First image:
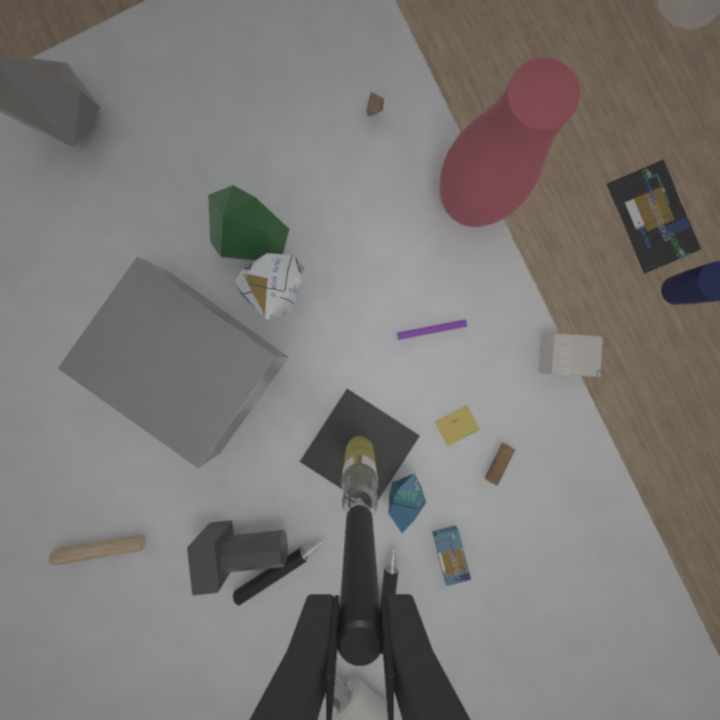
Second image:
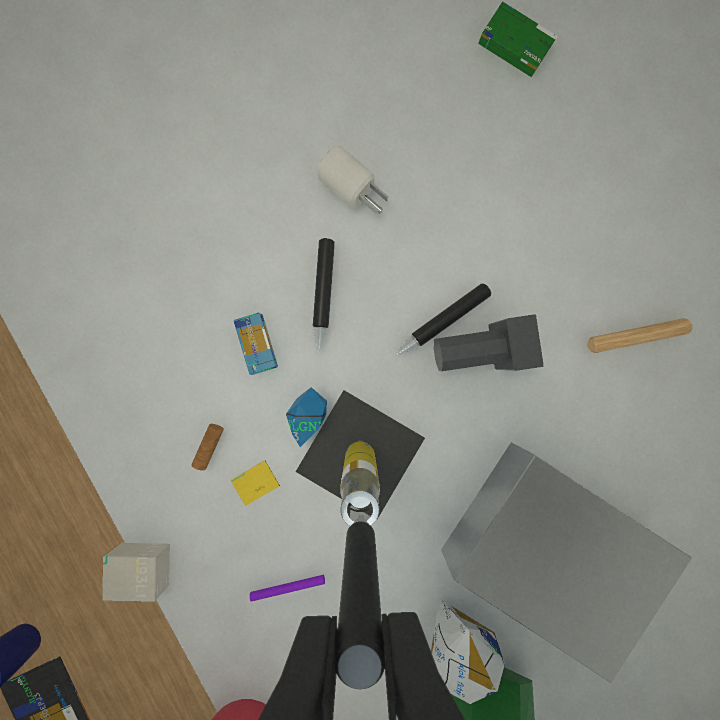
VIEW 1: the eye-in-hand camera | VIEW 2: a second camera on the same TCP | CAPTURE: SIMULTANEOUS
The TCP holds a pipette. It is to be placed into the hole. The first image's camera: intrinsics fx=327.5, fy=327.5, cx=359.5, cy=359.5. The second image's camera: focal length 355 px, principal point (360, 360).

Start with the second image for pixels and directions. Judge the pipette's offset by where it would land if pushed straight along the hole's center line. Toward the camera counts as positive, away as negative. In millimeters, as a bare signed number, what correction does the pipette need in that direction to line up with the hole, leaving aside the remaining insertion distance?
2.7
